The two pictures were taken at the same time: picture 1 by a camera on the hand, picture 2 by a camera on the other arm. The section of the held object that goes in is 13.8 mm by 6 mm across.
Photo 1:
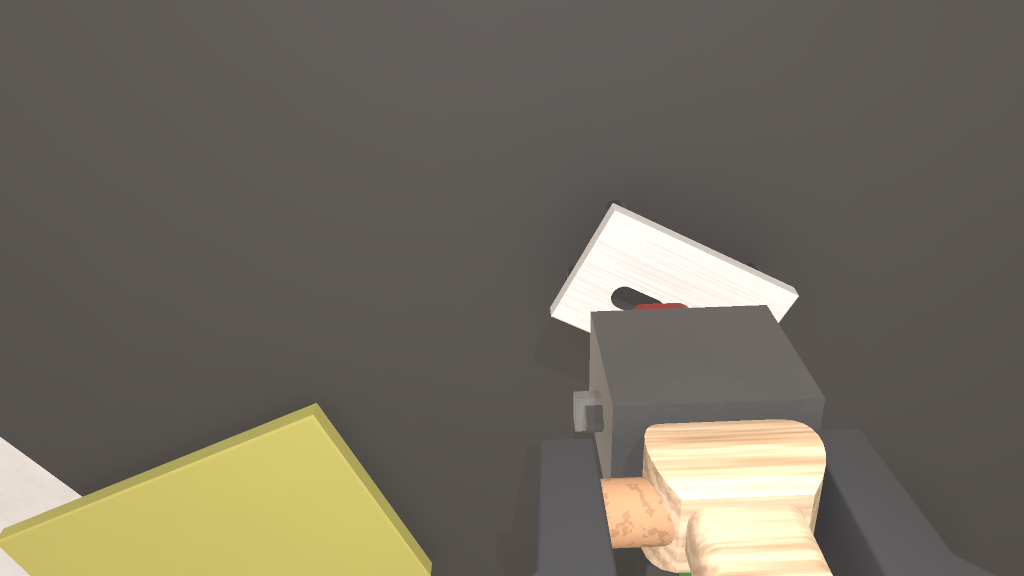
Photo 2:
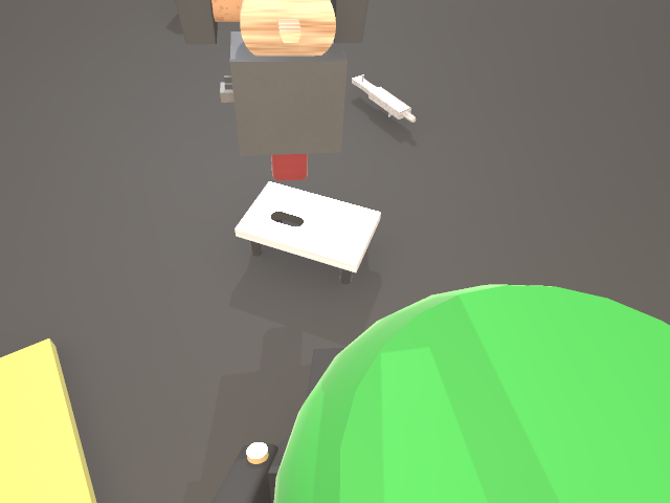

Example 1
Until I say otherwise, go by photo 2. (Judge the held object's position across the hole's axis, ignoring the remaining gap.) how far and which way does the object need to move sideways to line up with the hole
2 mm left
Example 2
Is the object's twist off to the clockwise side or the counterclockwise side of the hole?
counterclockwise
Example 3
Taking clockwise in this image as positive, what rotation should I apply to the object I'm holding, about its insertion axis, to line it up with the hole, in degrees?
+28°
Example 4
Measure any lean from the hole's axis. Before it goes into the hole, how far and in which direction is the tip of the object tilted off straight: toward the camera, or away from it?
3° toward the camera
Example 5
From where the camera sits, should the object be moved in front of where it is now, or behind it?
in front
